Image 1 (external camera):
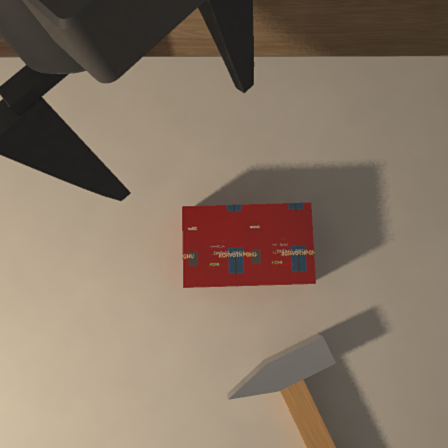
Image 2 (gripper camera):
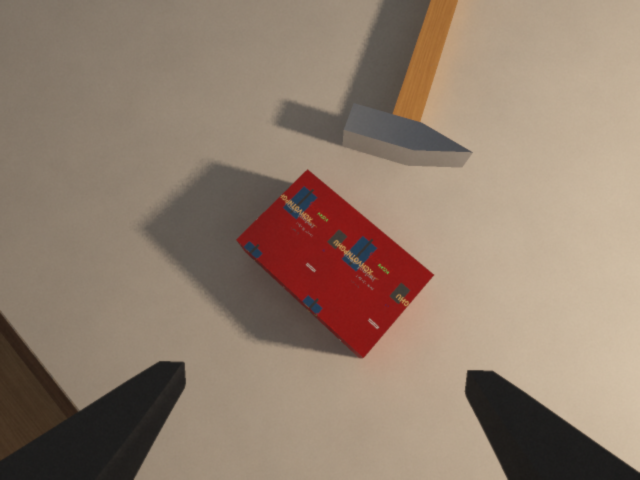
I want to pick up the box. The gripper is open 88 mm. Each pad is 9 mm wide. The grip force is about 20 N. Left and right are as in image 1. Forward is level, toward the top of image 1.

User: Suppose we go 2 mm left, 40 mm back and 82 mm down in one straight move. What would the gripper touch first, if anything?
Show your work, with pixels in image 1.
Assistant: Path of the gripper's tip: (185, 139) to (191, 226)
Height above the table: 138 mm to 55 mm
Nothing is in the way.
Answer: Nothing
